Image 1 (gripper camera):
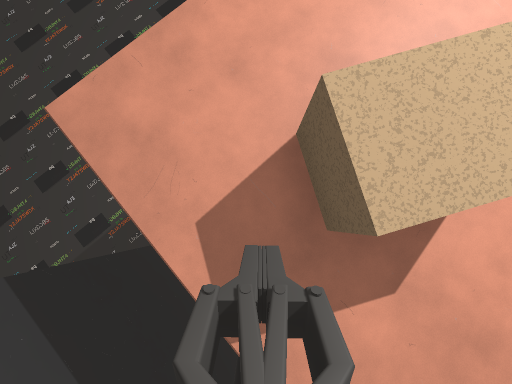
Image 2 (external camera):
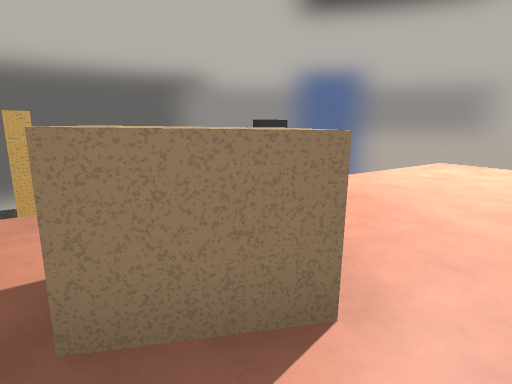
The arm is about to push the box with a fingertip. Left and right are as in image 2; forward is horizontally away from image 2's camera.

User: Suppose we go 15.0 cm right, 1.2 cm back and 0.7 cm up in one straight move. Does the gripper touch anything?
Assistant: No.
